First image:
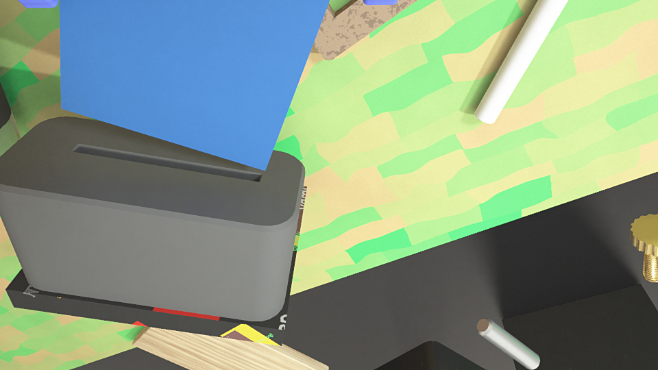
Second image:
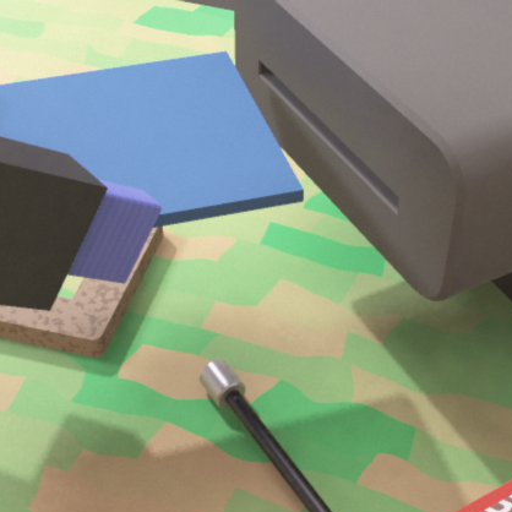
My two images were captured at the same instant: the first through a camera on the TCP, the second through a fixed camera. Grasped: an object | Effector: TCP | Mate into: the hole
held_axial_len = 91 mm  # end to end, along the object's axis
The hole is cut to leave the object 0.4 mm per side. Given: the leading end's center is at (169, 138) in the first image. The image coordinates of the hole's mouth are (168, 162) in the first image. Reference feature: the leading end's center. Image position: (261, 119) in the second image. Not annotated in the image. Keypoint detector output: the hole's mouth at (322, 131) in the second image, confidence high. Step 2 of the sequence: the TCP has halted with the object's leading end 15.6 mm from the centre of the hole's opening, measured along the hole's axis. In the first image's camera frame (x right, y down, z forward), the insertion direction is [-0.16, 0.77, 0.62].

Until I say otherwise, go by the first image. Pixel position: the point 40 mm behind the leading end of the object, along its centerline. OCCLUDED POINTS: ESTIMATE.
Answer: (189, 27)
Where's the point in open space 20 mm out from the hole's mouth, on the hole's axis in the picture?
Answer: (165, 115)
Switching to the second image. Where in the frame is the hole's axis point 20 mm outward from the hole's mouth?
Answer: (253, 154)
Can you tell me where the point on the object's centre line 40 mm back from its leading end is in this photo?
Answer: (102, 145)
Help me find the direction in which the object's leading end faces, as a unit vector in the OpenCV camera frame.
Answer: [0.97, -0.18, 0.17]
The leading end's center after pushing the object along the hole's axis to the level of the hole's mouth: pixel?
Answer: (316, 101)
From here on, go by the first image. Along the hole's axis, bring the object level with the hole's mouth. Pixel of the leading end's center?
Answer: (172, 175)
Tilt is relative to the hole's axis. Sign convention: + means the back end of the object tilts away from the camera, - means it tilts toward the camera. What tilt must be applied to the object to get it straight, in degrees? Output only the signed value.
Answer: +6.0
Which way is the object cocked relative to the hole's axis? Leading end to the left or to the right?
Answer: Left
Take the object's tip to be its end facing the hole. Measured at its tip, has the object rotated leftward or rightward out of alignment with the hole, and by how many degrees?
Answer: Leftward, 10.8°
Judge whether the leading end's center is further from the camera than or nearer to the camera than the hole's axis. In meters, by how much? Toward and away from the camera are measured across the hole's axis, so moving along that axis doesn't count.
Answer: Nearer, 0.0077 m
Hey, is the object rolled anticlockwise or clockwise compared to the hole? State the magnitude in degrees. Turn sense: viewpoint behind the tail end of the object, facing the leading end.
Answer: Anticlockwise, 2.7°
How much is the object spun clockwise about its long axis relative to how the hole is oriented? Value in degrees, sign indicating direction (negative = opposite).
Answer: -2.7
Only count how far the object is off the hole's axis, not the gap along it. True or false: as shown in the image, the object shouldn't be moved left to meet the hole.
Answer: False
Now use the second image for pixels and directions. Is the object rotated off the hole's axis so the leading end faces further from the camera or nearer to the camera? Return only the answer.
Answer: Nearer
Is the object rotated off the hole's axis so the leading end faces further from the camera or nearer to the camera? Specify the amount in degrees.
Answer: Nearer, 8.5°
